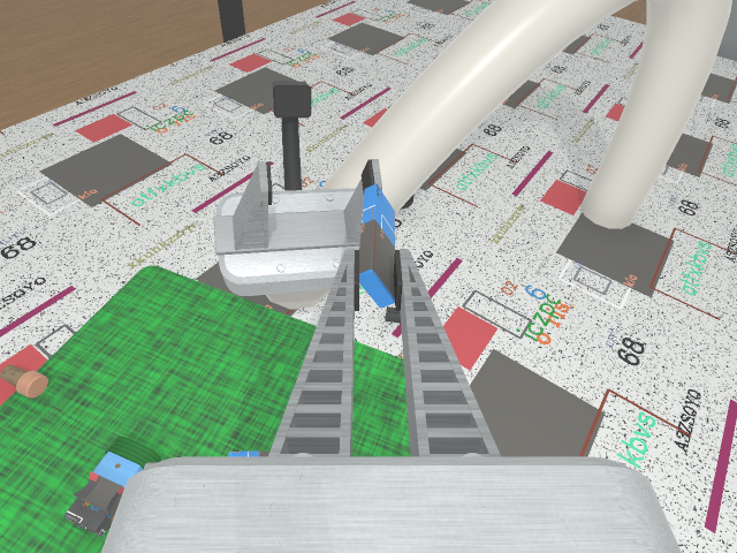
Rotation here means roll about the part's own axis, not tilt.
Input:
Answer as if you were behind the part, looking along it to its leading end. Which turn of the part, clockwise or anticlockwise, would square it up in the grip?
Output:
clockwise
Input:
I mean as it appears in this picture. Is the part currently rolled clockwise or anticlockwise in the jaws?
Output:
anticlockwise
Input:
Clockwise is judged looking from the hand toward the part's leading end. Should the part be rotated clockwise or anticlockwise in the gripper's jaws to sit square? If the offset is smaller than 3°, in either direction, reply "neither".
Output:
clockwise
